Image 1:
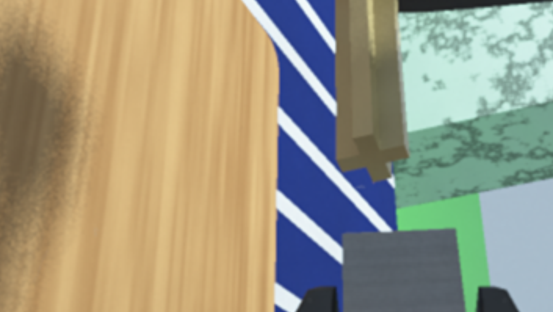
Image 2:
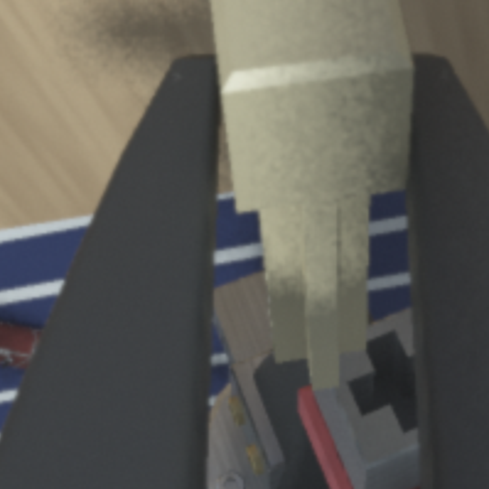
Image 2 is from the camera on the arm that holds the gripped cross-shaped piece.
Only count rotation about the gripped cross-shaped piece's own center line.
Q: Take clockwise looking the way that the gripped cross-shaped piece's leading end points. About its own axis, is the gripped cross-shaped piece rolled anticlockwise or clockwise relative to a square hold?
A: anticlockwise

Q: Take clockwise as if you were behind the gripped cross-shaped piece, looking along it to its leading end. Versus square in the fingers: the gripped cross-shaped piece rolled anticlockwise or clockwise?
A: anticlockwise

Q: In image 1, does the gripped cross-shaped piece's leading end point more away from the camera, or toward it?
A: toward
